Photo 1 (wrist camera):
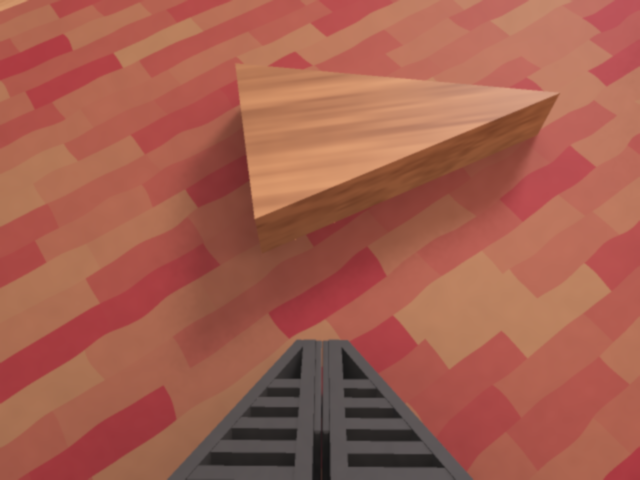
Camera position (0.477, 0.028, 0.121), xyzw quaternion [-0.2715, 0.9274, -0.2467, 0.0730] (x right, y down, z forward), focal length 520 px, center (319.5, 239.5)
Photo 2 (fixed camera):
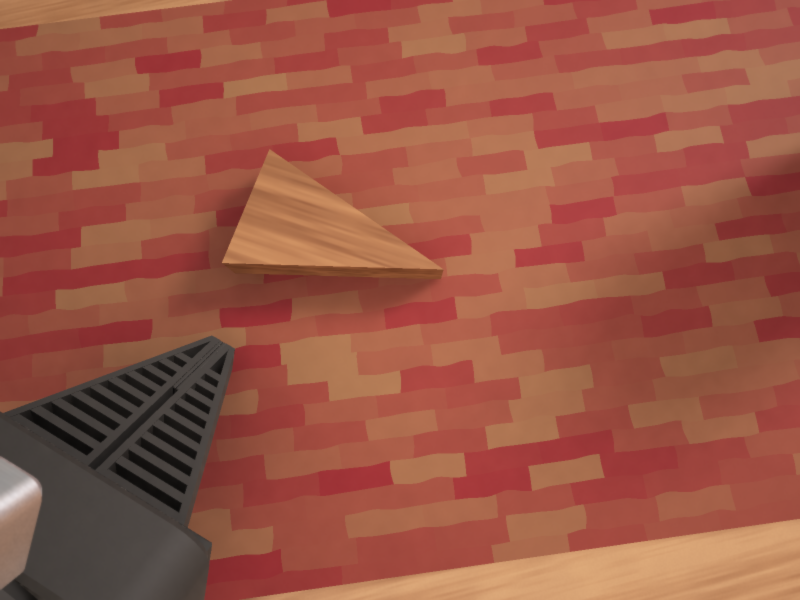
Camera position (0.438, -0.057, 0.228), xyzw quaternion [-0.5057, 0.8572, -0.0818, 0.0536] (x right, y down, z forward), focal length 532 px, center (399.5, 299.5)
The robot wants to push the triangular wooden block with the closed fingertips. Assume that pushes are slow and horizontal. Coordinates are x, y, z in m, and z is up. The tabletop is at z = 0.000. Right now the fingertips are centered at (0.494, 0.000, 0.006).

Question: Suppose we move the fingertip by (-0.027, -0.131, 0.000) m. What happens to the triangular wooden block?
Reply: It slides along with almost no turn.
